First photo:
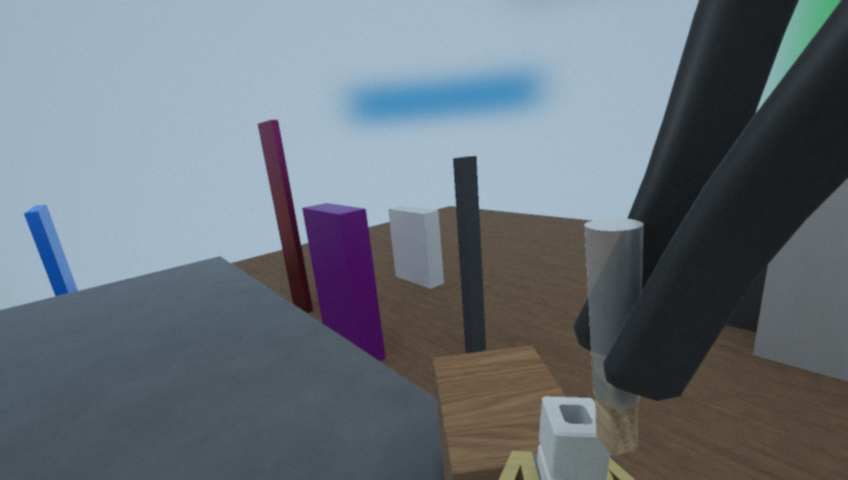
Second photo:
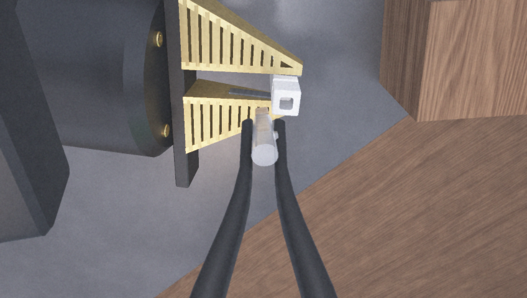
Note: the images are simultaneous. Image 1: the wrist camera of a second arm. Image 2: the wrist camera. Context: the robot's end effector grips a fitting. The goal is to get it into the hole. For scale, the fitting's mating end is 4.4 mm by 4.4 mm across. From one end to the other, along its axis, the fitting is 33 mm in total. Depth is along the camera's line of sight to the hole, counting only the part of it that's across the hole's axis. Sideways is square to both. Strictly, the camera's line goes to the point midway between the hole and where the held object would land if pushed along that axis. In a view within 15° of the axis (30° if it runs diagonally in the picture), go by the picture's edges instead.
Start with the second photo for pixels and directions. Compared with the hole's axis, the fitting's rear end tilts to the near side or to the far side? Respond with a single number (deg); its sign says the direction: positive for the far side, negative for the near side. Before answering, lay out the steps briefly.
If it were straight, the fitting would be seen about 26° from end-on
It's seen about 19° from end-on
Its rear end leans 26 - 19 = 7° to the near side, so its leading end points to the far side
=> -7
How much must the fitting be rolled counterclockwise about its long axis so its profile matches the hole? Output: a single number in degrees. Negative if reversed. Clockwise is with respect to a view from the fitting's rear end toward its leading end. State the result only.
-10
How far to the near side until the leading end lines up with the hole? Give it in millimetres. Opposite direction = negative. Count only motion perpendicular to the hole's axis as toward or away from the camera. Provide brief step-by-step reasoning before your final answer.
The second photo: leading end at (261, 113), hole at (286, 103)
The first photo: leading end at (616, 441), hole at (575, 413)
Let g be the gap along the axis, d the offset away from the second photo's camera, and s the offset to the right in the second photo
s ≈ -8.5 mm
In the second photo it looks 1.9 mm out along the axis: 0.42 g + 0.91 d + 0.07 s = 1.9
In the first photo it looks -2.2 mm out along the axis: 0.79 g + 0.3 d + 0.53 s = -2.2
Solving: g = 2.3 mm, d = 1.7 mm
=> 1.7
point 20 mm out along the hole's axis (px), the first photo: (586, 305)
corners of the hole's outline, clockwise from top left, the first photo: (557, 403), (584, 404), (594, 424), (565, 423)
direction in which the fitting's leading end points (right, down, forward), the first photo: [0.13, 0.96, 0.23]
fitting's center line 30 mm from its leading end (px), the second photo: (264, 150)
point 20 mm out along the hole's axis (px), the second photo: (290, 132)
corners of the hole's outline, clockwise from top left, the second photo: (280, 96), (293, 97), (292, 110), (278, 109)
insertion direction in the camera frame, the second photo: [-0.01, -0.52, 0.85]
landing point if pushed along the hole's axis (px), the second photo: (261, 110)
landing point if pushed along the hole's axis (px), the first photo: (614, 453)
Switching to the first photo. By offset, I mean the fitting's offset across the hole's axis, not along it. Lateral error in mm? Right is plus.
6.2 mm
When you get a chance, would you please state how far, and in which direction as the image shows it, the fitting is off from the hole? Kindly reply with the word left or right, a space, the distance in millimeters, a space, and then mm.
right 6.2 mm
